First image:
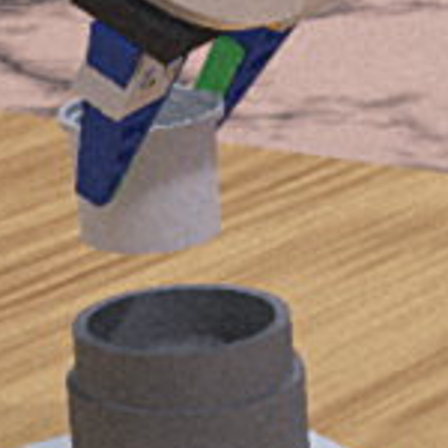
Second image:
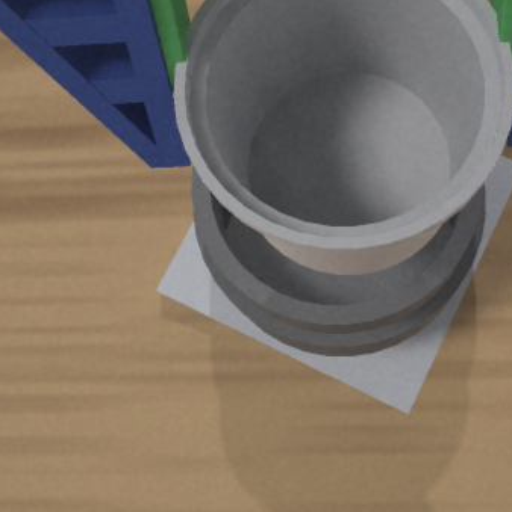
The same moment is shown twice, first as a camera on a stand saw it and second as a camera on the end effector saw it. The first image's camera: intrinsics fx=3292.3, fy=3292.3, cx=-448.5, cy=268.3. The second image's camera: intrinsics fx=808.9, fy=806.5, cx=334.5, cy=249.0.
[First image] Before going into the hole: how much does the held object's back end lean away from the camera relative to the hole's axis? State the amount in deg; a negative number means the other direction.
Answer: 0

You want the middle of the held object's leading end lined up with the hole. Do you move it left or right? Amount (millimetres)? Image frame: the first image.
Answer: right, 5 mm

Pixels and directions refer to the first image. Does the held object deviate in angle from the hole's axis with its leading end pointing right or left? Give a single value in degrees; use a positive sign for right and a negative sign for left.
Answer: 0

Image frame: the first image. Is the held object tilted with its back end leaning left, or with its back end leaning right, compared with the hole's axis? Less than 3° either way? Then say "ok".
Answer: ok

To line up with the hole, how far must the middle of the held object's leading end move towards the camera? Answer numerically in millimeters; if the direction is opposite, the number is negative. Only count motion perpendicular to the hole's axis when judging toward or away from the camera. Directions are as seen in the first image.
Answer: 1

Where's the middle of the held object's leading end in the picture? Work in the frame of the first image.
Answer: (150, 232)

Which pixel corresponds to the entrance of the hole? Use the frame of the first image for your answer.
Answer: (180, 318)

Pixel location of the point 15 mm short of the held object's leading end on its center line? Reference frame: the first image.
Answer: (144, 157)

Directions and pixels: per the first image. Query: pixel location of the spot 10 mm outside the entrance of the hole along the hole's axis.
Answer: (177, 269)

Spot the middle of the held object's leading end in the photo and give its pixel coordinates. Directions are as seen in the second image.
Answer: (348, 168)

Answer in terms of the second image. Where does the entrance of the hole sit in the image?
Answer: (336, 179)

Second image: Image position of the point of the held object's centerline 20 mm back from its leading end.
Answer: (344, 103)

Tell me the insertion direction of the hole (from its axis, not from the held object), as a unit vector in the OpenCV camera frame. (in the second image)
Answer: [0.03, 0.22, 0.98]

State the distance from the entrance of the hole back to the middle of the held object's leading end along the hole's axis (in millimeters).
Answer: 18 mm

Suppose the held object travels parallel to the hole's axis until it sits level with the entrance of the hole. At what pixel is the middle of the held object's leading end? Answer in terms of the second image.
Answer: (350, 207)

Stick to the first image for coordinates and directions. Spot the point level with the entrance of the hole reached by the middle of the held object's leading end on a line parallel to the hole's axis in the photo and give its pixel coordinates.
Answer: (156, 319)
